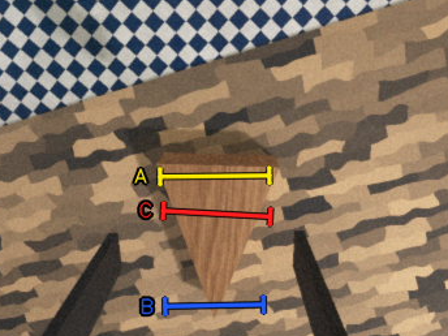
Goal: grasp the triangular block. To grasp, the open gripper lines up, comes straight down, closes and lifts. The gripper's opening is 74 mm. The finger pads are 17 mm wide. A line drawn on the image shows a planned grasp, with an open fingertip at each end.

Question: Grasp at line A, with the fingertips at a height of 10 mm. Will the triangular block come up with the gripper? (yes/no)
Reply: no
